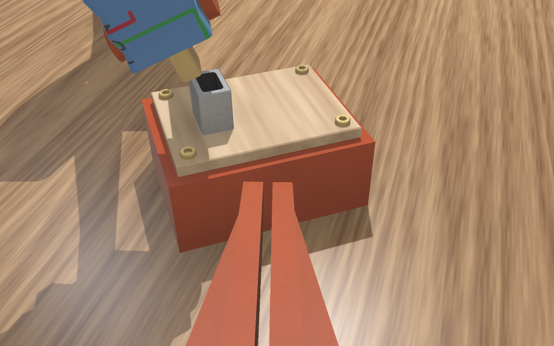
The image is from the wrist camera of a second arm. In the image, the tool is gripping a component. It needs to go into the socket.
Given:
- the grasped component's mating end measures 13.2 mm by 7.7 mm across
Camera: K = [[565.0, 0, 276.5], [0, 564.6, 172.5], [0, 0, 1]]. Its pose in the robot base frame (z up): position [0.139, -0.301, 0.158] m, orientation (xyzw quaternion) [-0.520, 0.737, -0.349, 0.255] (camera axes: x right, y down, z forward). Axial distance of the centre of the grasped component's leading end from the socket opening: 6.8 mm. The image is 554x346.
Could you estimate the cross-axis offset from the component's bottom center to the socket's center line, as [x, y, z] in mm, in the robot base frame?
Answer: [2.0, -6.3, 0.0]
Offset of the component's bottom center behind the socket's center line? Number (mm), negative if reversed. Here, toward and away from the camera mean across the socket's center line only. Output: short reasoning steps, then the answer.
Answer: Bottom at (191, 70), socket at (209, 81)
Gap along the axis ≈ 6.8 mm
Pushed straight in, it lands at (193, 87)
Its miss has a component of 4.2 px toward the viewer
Scale that way ≈ 1.36 px/mm
Offset = 4.2 / 1.36 = 3.1 mm
Final answer: -3.1
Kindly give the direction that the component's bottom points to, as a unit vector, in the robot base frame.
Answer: [-0.04, -0.36, -0.93]
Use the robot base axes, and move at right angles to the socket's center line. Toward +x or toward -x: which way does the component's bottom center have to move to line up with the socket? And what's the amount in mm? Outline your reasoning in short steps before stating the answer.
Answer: Move to the right ≈ 5.9 mm, along [-0.18, -0.98, 0.00]
Move away from the viewer ≈ 3.1 mm, along [0.98, -0.18, 0.00]
x: 5.9 × -0.18 + 3.1 × 0.98 = 2.0 mm
Final answer: +x, 2.0 mm
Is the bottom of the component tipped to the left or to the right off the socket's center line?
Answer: right
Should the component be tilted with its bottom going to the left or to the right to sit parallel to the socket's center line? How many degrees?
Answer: left, 21°
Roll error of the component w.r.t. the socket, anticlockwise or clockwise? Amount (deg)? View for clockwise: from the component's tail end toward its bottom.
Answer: clockwise, 8°
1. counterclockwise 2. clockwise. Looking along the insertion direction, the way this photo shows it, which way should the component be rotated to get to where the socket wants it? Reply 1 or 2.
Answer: 1
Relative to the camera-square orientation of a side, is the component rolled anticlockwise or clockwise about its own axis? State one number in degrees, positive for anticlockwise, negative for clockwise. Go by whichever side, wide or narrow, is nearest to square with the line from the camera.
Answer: -11
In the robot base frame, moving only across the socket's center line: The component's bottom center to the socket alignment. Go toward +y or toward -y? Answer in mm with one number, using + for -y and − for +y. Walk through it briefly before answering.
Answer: Move to the right ≈ 5.9 mm, along [-0.18, -0.98, 0.00]
Move away from the viewer ≈ 3.1 mm, along [0.98, -0.18, 0.00]
y: 5.9 × -0.98 + 3.1 × -0.18 = -6.3 mm
Final answer: 6.3
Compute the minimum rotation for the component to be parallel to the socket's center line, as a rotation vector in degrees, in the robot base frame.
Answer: [21, -2, 0]
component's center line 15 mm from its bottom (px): (170, 35)
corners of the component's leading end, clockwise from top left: (181, 66), (199, 58), (202, 74), (183, 83)
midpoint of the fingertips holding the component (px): (163, 29)
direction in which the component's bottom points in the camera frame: [0.37, 0.67, 0.65]
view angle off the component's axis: 63°
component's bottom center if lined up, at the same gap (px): (207, 65)
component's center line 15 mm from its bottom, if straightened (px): (186, 31)
